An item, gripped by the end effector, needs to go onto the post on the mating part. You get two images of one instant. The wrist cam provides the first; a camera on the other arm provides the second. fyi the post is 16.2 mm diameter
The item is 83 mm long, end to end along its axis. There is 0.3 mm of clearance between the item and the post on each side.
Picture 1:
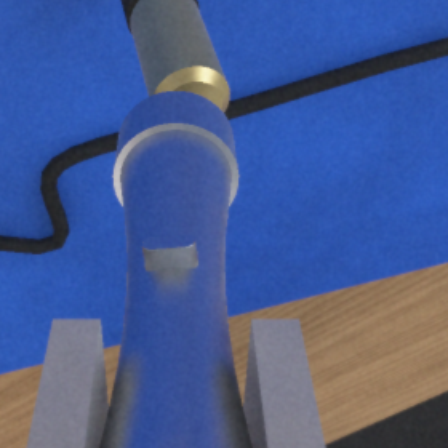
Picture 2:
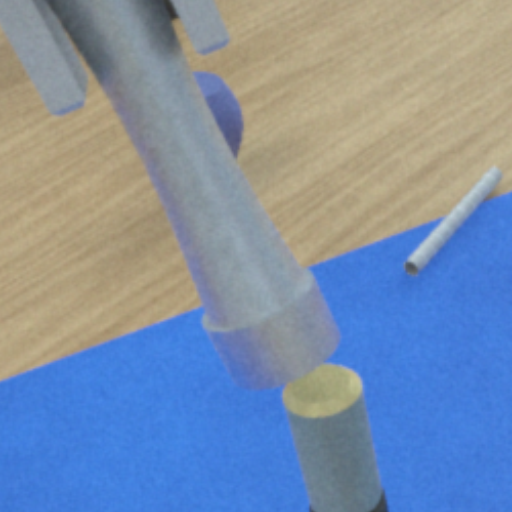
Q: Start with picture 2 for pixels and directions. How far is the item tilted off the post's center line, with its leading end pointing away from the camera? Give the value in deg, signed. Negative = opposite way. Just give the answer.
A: -11.3
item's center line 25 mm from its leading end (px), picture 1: (176, 217)
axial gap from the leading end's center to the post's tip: 9.4 mm
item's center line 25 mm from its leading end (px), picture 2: (229, 242)
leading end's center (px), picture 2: (287, 356)
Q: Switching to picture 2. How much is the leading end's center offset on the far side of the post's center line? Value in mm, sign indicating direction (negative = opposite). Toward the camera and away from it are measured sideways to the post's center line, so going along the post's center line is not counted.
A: -1.6
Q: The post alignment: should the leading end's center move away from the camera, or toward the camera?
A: away
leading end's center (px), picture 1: (176, 144)
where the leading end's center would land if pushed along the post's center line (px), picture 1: (167, 114)
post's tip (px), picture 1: (193, 107)
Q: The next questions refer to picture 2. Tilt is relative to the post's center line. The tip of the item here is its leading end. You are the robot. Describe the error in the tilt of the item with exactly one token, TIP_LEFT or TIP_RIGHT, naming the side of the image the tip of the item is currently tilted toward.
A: TIP_RIGHT
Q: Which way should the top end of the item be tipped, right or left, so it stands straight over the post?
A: It should be tipped right.
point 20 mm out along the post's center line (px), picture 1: (214, 174)
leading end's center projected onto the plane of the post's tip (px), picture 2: (296, 393)
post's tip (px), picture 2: (320, 382)
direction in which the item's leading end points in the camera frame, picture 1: [0.00, -0.62, 0.78]
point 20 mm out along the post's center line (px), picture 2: (301, 301)
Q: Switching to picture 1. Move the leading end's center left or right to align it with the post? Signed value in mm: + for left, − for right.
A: -5.3
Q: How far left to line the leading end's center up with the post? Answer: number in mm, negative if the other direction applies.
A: -5.3
